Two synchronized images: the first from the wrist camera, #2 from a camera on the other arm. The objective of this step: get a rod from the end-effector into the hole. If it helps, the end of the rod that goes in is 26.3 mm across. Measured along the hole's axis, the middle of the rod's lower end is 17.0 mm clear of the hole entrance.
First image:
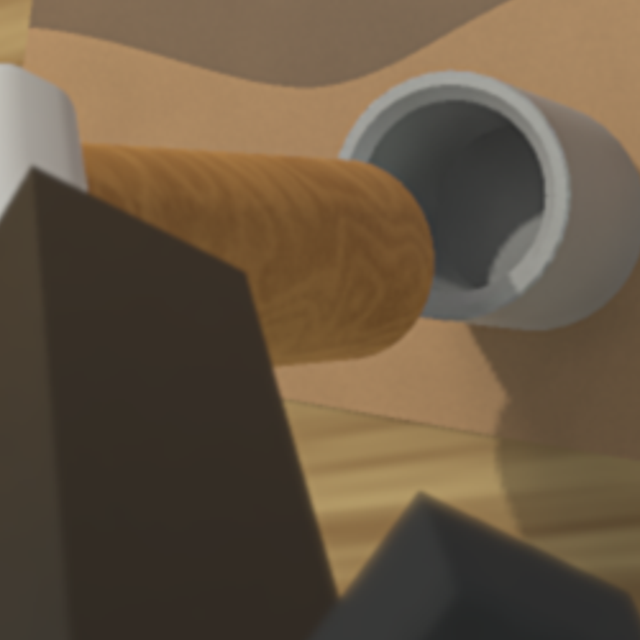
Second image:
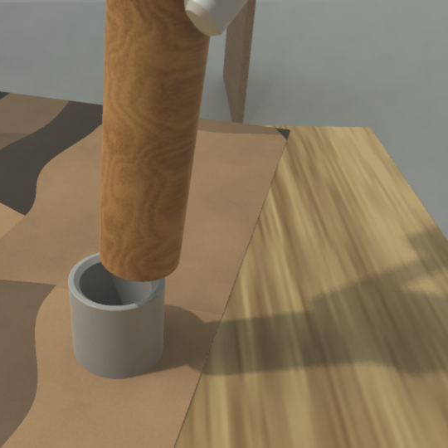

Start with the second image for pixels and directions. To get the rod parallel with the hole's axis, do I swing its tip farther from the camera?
No
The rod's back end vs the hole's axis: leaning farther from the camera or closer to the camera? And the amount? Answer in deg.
4 degrees closer
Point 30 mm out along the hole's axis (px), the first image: (352, 171)
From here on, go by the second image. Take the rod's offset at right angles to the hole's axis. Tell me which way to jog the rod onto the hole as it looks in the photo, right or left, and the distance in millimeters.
Left, 7.8 millimeters
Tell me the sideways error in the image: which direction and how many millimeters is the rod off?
Right, 7.8 mm
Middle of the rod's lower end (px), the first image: (342, 258)
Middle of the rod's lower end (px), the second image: (139, 254)
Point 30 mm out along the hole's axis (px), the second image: (114, 204)
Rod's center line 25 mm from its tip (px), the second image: (144, 190)
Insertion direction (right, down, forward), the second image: [0.02, 0.84, 0.54]
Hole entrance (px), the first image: (445, 194)
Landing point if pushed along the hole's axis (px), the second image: (139, 294)
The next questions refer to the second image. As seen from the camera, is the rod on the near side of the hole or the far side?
near
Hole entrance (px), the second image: (116, 277)
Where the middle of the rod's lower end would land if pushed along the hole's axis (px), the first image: (395, 267)
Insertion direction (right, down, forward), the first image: [0.59, 0.17, 0.79]
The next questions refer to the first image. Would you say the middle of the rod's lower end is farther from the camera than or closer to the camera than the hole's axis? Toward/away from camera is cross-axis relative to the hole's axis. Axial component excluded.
Farther
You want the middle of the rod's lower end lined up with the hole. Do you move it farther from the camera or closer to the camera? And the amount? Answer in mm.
5.3 mm closer
